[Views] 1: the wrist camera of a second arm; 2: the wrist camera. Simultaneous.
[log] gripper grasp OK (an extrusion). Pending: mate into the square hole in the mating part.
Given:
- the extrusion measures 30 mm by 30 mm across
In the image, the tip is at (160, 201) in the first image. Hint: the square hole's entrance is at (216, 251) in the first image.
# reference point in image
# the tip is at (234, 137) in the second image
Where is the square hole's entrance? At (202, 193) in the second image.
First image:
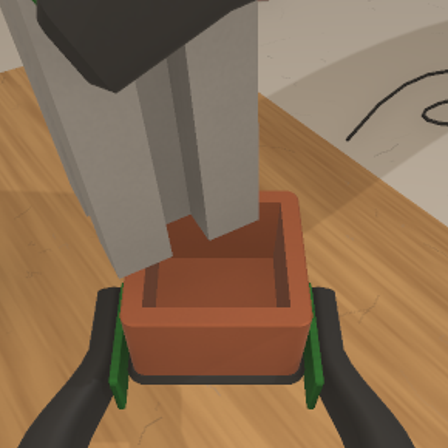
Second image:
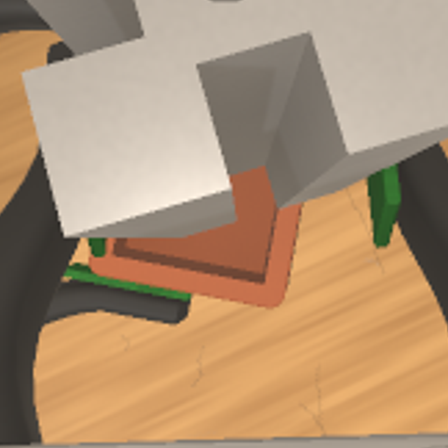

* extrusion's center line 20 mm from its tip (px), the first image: (142, 116)
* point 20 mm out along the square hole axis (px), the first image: (216, 180)
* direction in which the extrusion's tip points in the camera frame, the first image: [0.07, 0.55, 0.83]
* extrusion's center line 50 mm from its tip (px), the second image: (232, 96)
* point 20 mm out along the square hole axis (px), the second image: (195, 196)
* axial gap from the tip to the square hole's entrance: 10.3 mm
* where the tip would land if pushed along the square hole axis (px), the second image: (235, 139)
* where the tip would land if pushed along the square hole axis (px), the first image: (164, 235)
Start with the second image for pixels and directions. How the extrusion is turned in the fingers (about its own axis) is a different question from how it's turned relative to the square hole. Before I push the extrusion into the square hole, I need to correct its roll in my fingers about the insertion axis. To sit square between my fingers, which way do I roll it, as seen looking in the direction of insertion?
Clockwise
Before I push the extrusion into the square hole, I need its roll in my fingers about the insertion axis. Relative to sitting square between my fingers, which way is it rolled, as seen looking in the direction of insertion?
Counterclockwise
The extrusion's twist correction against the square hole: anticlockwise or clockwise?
The twist correction is clockwise.
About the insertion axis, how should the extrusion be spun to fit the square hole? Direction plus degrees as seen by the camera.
CW 27°
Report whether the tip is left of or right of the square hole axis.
right
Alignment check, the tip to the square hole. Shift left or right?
left
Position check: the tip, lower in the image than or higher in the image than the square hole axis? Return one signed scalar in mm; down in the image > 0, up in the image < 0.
-10.6
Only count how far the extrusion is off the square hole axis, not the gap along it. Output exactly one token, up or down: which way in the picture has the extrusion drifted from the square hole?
up
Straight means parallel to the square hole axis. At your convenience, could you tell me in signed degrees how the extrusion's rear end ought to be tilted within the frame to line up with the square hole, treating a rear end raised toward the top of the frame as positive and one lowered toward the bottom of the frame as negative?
-4°
